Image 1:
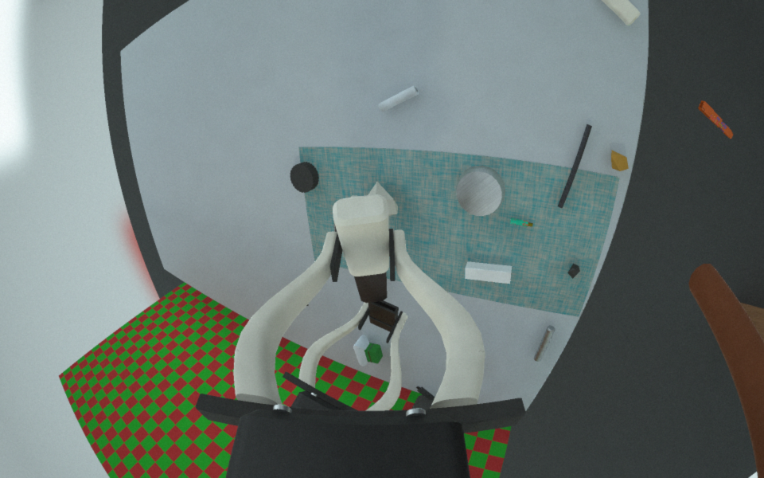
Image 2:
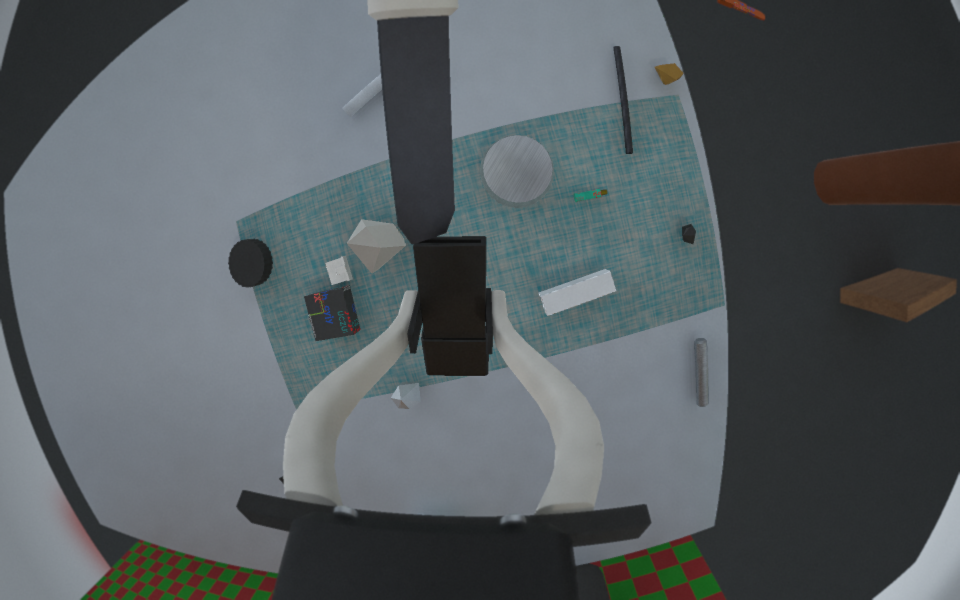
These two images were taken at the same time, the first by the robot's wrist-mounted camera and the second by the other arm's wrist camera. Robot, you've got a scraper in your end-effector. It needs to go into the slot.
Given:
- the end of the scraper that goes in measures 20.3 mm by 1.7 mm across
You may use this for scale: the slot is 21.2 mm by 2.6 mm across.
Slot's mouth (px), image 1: (383, 304)
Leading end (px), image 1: (374, 301)
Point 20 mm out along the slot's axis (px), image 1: (382, 296)
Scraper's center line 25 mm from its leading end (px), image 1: (372, 291)
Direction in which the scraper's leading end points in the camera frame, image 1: [0.02, 0.48, 0.87]
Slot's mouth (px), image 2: (449, 240)
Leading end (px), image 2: (428, 238)
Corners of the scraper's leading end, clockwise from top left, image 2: (410, 243), (445, 232), (446, 233), (411, 244)
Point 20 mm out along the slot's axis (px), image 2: (447, 186)
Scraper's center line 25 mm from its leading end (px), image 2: (422, 169)
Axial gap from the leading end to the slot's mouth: 2 mm
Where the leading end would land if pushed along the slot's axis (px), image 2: (429, 242)
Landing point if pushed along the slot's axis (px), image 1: (374, 302)
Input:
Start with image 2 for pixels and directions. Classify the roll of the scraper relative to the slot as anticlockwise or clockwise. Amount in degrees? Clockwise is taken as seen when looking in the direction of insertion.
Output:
33° anticlockwise
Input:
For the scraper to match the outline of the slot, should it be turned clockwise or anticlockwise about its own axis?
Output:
Clockwise
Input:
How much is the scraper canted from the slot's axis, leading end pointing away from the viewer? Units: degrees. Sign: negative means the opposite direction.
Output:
1
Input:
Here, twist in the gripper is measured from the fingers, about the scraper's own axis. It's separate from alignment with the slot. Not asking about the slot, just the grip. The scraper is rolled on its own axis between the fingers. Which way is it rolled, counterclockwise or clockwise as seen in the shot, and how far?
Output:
Counterclockwise, 7°
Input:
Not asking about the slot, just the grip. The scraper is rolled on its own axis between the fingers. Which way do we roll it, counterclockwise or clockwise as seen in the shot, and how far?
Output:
Clockwise, 7°
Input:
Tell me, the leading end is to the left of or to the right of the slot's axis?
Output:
Left
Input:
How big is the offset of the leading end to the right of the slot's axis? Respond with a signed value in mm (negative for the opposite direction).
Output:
-7
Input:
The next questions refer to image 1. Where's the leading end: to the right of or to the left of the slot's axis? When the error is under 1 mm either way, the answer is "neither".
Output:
Left
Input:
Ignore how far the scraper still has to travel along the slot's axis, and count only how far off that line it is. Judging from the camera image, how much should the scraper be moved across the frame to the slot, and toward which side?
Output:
7 mm toward the right
